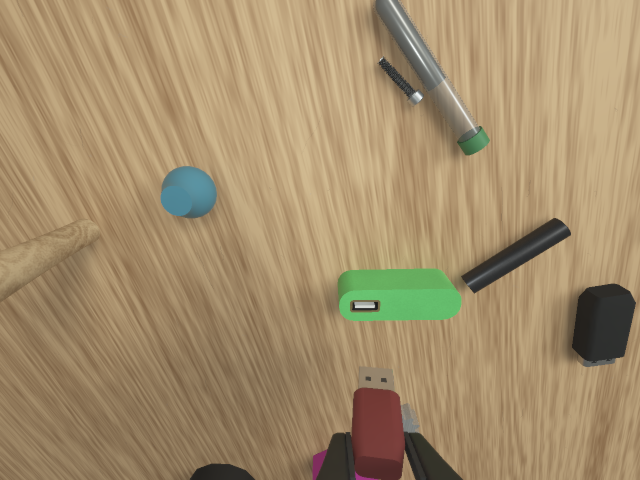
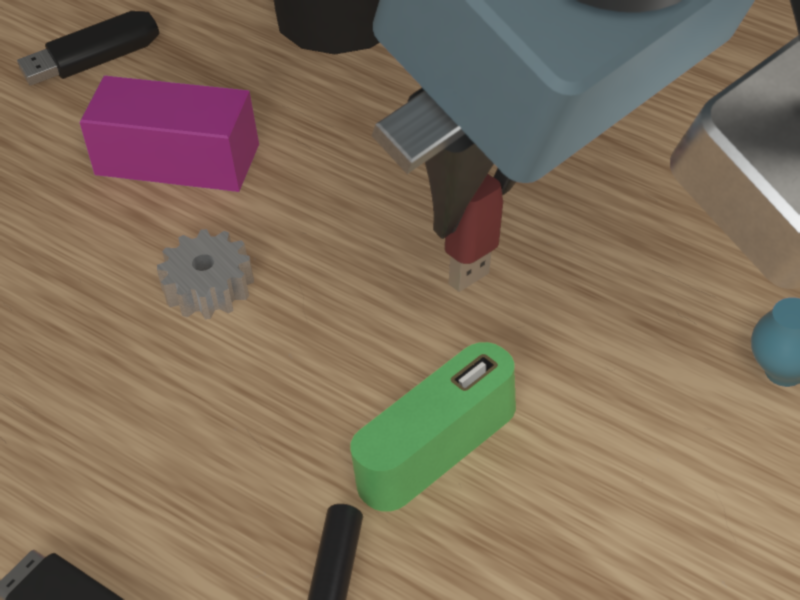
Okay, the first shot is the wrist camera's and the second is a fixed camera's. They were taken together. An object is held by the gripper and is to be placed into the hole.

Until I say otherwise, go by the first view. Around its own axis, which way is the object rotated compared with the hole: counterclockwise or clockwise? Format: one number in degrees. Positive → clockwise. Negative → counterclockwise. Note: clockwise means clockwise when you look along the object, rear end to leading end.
0

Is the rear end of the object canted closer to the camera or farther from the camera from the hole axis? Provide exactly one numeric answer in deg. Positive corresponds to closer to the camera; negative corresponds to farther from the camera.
3

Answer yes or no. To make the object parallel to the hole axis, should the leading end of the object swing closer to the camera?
yes

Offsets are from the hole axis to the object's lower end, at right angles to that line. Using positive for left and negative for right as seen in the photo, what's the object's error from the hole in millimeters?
+1.1 mm

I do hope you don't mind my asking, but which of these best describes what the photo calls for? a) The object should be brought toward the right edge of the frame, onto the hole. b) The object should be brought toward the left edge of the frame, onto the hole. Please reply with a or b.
a

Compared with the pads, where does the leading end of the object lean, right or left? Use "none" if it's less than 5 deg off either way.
right

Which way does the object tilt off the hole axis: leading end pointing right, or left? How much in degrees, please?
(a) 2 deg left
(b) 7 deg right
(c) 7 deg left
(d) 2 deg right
b

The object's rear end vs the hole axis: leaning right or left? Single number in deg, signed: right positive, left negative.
-7

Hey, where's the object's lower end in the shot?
(375, 371)

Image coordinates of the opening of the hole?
(365, 306)

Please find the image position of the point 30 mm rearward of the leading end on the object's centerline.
(377, 455)

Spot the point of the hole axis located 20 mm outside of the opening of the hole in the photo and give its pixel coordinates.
(370, 334)

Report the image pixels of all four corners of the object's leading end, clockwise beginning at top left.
(358, 365), (392, 368), (391, 378), (358, 375)

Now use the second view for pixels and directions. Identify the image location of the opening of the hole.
(474, 372)

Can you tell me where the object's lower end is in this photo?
(468, 279)

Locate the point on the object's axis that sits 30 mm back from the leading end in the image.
(476, 197)

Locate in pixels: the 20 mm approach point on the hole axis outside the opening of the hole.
(471, 328)

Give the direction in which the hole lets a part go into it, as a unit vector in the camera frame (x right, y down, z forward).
[0.08, 0.66, 0.74]

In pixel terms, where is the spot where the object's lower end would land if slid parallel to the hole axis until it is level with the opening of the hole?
(474, 369)

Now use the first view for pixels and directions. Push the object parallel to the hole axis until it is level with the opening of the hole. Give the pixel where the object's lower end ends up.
(363, 307)

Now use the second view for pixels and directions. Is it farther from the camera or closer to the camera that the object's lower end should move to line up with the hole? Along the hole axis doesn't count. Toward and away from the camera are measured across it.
closer
